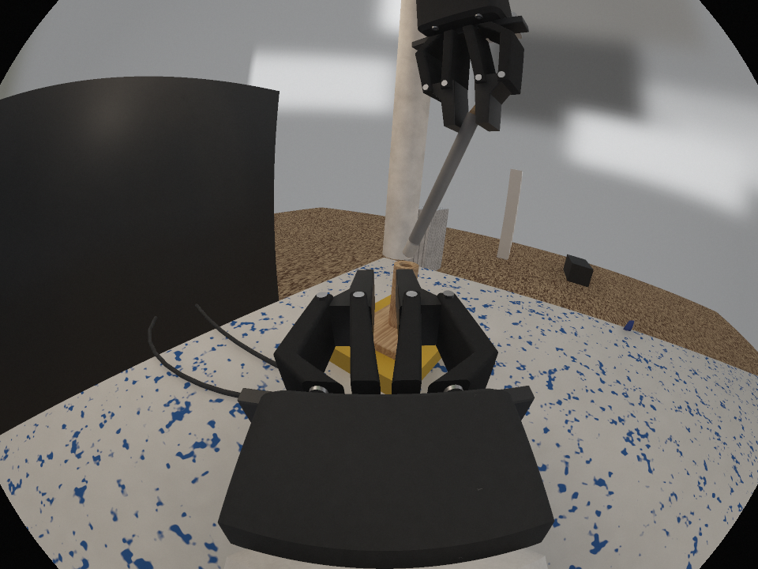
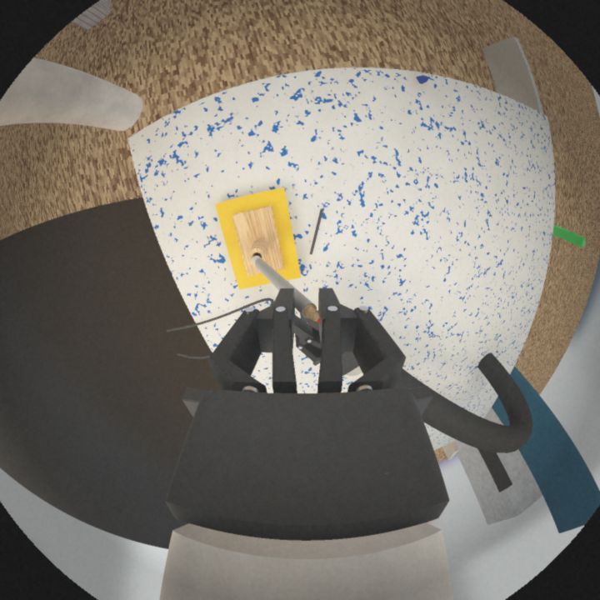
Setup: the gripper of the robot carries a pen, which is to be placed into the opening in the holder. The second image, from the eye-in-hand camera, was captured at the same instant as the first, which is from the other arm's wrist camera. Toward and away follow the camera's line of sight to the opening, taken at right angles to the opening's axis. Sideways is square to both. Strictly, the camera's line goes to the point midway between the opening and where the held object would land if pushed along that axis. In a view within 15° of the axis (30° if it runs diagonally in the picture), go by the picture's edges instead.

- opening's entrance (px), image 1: (406, 264)
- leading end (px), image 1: (407, 254)
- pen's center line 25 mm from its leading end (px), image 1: (420, 228)
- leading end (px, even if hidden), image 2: (255, 260)
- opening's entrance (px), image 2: (256, 257)
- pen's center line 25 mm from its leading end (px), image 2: (262, 266)
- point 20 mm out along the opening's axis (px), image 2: (254, 263)
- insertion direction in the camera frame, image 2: [-0.07, -0.47, 0.88]
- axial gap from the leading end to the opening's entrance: 8.2 mm
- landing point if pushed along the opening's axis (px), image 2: (256, 257)
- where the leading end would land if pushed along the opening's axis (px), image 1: (406, 264)
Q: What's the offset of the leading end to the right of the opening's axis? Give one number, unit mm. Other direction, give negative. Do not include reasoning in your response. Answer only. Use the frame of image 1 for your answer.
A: -0.1
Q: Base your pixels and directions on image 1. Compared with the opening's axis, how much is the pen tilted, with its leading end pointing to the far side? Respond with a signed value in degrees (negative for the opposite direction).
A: +13
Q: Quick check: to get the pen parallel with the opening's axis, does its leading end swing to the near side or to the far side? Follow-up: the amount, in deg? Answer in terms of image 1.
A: 13° to the near side
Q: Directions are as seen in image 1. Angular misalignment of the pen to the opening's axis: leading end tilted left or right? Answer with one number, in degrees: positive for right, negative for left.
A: -18
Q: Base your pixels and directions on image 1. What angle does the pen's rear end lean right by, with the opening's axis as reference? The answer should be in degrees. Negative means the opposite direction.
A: +18
